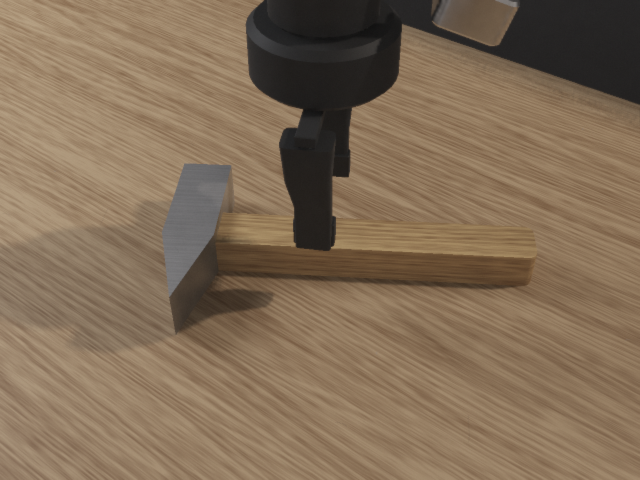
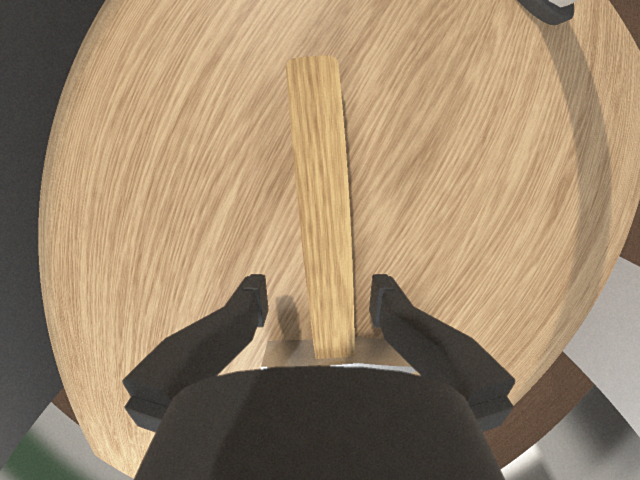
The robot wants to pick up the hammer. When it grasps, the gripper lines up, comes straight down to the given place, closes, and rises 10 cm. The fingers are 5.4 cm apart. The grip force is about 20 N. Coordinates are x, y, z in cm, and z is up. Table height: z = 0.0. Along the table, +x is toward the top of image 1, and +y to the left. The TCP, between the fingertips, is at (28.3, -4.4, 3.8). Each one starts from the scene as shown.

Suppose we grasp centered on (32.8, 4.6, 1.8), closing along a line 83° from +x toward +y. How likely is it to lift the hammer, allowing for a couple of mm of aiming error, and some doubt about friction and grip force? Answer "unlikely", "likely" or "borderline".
unlikely

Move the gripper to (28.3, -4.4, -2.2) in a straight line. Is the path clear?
No
